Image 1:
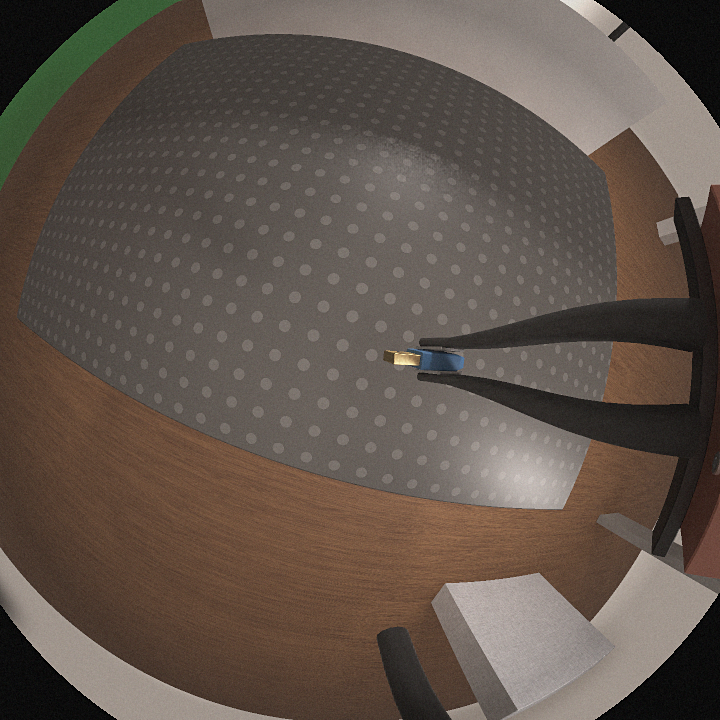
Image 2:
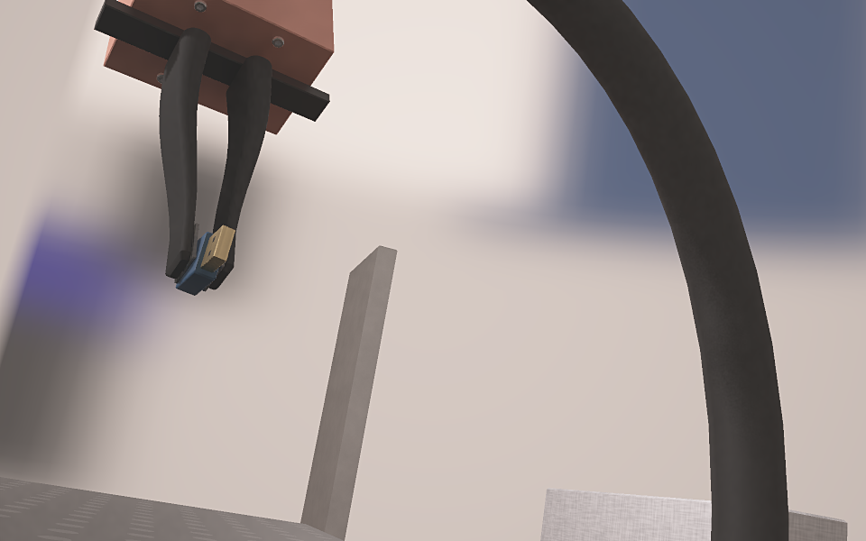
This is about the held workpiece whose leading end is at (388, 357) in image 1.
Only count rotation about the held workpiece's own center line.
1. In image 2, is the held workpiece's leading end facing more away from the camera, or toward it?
Toward

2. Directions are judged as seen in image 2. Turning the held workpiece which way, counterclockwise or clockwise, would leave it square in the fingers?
Counterclockwise

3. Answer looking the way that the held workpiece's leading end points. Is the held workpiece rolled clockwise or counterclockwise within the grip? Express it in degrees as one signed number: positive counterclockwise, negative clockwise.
6.0

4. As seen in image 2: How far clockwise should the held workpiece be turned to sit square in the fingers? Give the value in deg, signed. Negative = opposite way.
-6.0

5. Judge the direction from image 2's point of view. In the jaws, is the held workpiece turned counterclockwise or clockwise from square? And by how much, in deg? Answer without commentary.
6.0° clockwise
